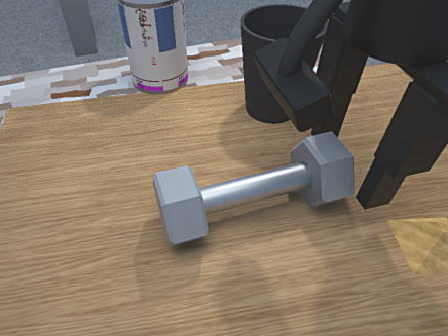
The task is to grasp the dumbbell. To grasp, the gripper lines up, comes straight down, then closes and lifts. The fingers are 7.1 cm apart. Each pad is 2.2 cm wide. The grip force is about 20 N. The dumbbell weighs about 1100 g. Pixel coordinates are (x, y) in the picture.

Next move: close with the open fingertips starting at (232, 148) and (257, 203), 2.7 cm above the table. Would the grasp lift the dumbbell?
Yes.
